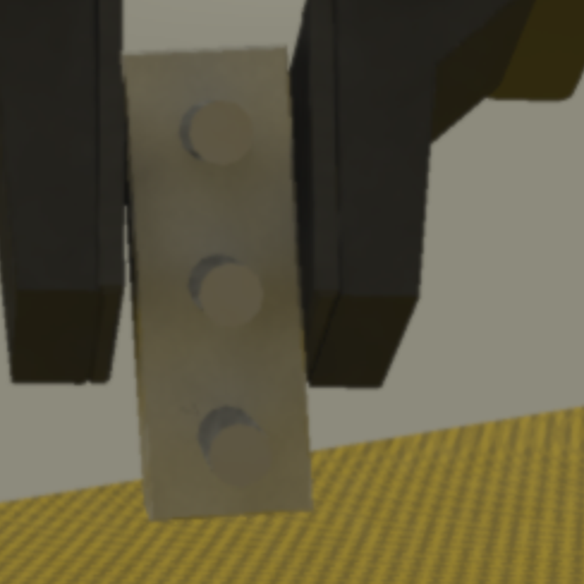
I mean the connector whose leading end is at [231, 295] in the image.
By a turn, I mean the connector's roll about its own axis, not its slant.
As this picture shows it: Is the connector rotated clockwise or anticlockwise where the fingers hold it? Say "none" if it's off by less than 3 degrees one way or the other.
anticlockwise

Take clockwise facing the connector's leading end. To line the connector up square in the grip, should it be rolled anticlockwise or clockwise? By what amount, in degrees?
clockwise, 4.4 degrees

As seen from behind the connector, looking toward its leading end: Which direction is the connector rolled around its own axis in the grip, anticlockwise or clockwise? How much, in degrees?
clockwise, 4.4 degrees

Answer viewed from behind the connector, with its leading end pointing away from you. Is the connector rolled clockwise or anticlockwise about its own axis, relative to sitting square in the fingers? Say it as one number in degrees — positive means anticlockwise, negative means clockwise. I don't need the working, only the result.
-4.4
